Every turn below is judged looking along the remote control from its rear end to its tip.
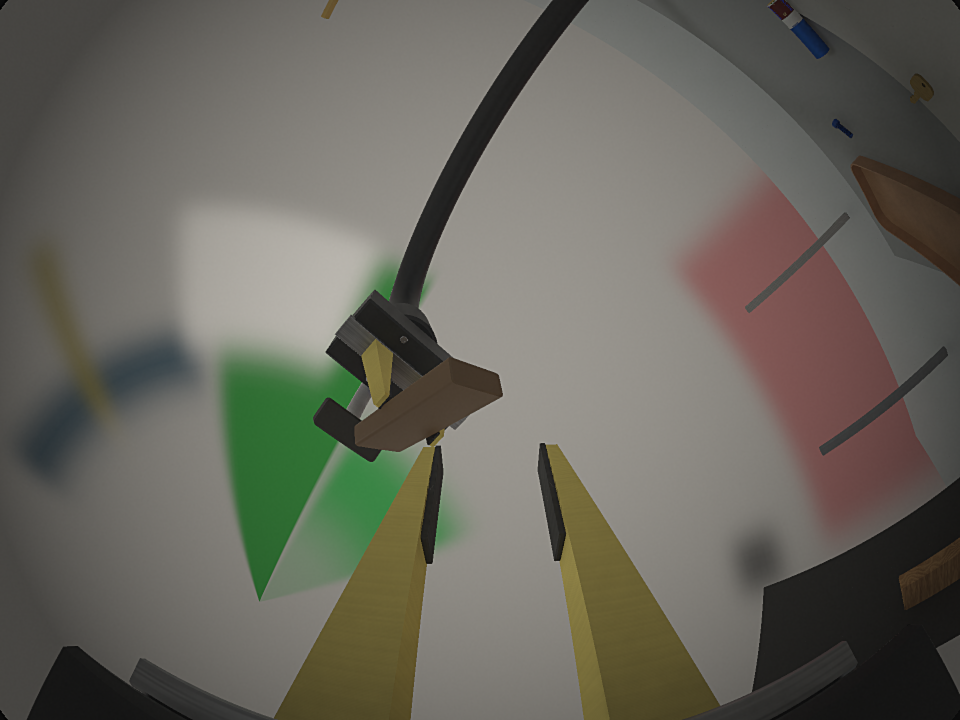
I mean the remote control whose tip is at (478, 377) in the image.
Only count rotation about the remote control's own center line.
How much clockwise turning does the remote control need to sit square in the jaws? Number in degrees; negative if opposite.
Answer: -27
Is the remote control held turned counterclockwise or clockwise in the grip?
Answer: Clockwise
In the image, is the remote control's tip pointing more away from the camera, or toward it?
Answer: Toward
